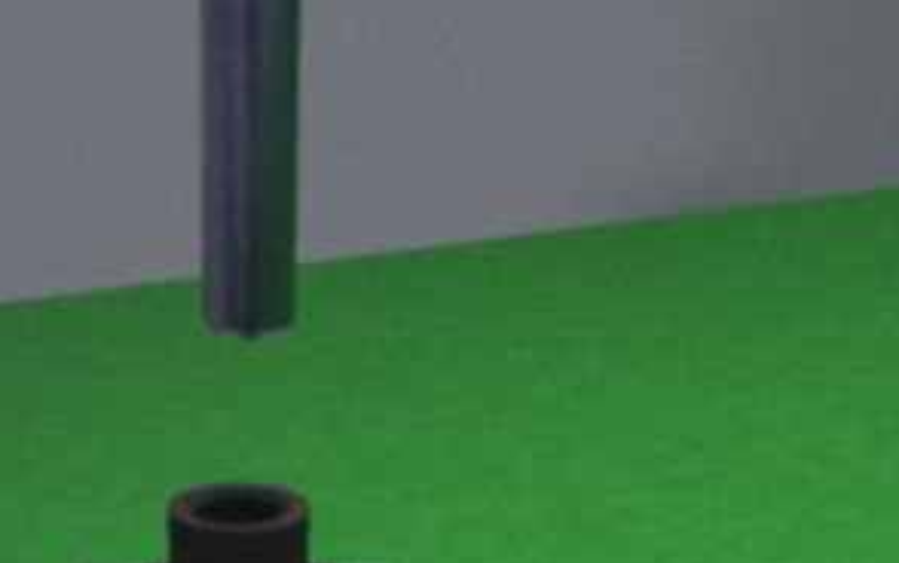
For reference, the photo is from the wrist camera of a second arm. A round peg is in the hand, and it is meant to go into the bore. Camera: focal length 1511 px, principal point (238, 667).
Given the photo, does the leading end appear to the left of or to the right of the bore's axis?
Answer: Right

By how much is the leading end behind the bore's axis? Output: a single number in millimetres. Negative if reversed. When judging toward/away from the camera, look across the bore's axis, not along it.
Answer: +4

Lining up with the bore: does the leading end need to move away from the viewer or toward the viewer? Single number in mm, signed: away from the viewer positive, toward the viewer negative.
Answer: -4

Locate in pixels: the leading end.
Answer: (248, 331)

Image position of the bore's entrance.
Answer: (238, 505)

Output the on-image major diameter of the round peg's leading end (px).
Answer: 69 px

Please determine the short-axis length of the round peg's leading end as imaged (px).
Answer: 17 px

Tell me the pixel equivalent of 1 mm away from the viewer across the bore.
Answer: 3.7

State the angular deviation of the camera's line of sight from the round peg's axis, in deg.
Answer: 76°

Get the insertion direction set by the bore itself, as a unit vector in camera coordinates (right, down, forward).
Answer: [0.00, 0.90, 0.44]

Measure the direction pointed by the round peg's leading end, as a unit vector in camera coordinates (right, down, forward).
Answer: [0.00, 0.90, 0.44]

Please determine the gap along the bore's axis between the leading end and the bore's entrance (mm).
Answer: 15 mm

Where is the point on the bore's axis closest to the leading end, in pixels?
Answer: (238, 342)

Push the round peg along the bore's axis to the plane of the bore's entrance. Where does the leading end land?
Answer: (248, 491)
